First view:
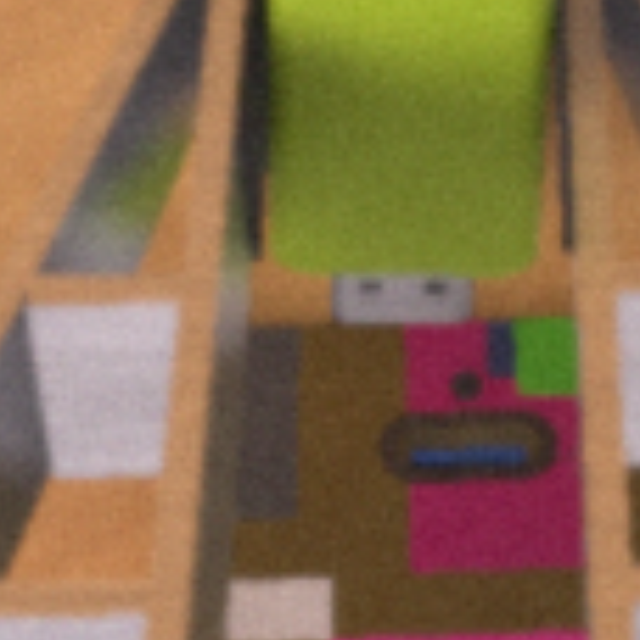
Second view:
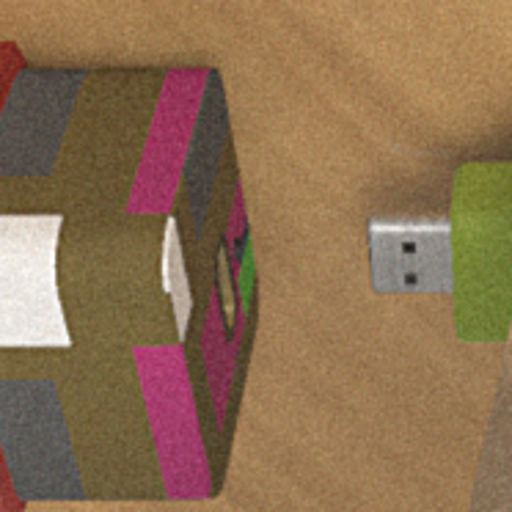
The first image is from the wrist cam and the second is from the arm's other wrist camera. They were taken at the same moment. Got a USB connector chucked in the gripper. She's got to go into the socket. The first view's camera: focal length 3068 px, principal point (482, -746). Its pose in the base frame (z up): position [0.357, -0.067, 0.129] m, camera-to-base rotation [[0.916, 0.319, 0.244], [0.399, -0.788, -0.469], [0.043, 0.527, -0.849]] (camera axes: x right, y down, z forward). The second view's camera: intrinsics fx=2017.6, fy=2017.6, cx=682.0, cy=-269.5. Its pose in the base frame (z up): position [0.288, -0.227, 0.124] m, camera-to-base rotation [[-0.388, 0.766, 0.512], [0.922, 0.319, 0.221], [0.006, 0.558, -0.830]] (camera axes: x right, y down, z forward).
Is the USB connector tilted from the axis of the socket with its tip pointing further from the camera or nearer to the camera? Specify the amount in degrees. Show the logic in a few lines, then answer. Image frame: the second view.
If it were straight, the USB connector would be seen about 82° from end-on
It's seen about 83° from end-on
Its rear end leans 83 - 82 = 1° further from the camera, so its tip points nearer to the camera
Final answer: nearer, 1°
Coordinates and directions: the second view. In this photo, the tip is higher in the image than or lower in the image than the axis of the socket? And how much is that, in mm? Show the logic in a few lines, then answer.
Tip at (370, 251), socket at (225, 287)
Gap along the axis ≈ 12.4 mm
Pushed straight in, it lands at (220, 252)
Its miss has a component of 35.0 px toward the top of the picture
Scale that way ≈ 12.55 px/mm
Offset = 35.0 / 12.55 = 2.8 mm
Final answer: higher, 2.8 mm
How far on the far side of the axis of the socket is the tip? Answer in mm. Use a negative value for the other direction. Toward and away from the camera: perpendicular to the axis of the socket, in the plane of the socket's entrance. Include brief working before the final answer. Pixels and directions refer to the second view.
The second view: tip at (370, 251), socket at (225, 287)
The first view: tip at (401, 308), socket at (469, 446)
Let g be the gap along the axis, d the offset away from the second view's camera, and s the offset downward in the second view
s ≈ -2.8 mm
In the second view it looks 11.5 mm out along the axis: 0.98 g + 0.21 d = 11.5
In the first view it looks -4.0 mm across the axis (right is positive): 0.72 d + 0.69 s = -4.0
Solving: g = 12.4 mm, d = -2.9 mm
Final answer: -2.9
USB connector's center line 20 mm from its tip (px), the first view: (409, 63)
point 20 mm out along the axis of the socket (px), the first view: (471, 220)
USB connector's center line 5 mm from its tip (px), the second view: (431, 252)
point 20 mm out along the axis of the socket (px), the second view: (466, 286)
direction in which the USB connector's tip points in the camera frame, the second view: [-1.00, -0.01, -0.02]
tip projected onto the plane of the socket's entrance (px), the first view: (402, 445)
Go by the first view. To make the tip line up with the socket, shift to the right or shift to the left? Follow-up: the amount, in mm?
right, 4.0 mm
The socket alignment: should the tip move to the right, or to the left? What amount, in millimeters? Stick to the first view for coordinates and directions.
right, 4.0 mm
